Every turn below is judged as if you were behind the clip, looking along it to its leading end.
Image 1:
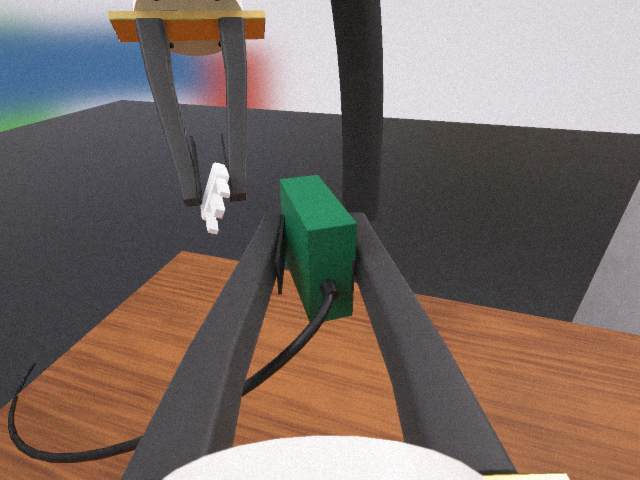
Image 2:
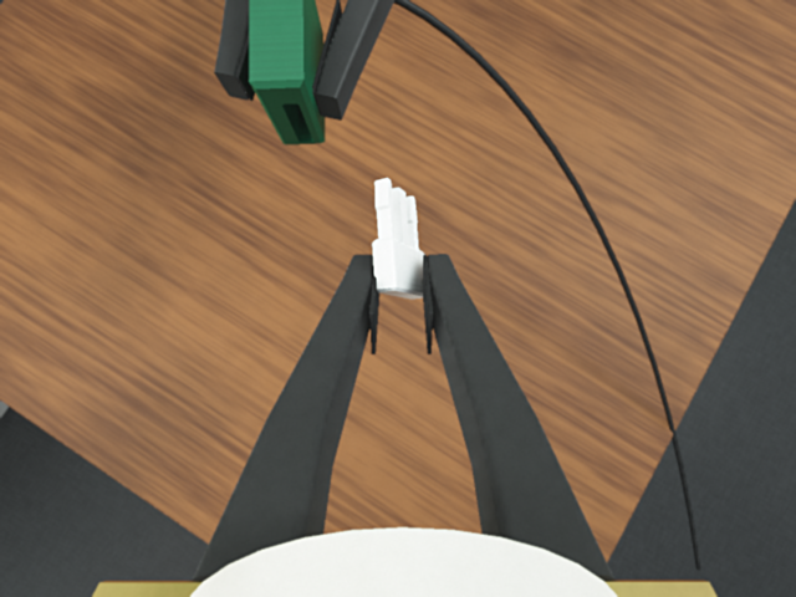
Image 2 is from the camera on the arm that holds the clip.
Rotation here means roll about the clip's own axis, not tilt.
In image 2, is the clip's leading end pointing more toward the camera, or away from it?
Away
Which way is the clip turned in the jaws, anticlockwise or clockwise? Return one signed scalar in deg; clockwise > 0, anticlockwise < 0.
-24
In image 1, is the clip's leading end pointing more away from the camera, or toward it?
Toward
